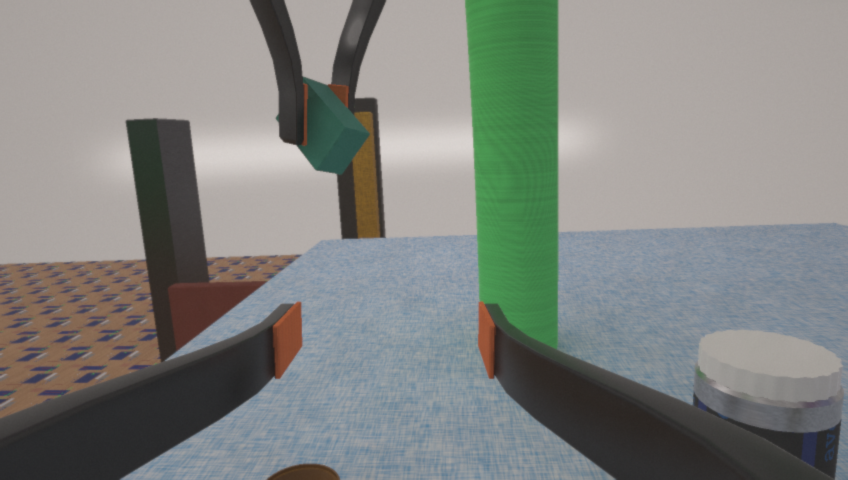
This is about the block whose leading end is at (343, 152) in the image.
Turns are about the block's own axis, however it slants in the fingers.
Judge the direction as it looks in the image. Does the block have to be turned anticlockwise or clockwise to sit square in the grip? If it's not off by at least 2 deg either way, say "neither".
Anticlockwise

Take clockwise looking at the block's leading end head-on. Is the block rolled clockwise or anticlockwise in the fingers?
Clockwise

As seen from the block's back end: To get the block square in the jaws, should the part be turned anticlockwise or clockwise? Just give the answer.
Clockwise

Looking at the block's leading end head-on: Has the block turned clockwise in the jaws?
Yes
